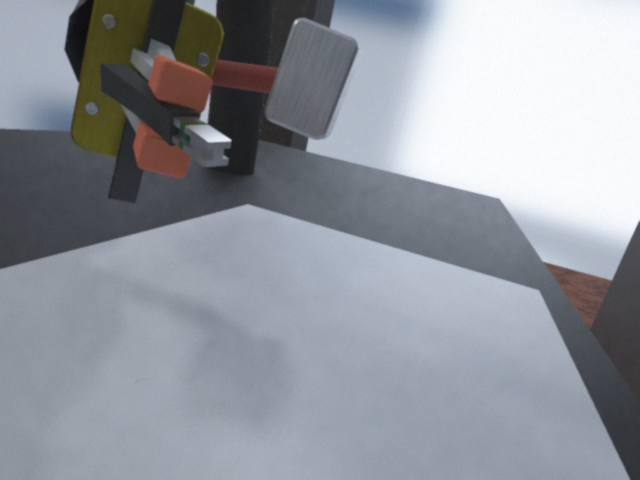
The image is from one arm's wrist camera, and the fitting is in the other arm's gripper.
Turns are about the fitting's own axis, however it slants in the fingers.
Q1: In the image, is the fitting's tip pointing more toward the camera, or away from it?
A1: Toward
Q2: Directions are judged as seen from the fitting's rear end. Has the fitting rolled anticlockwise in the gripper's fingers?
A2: No
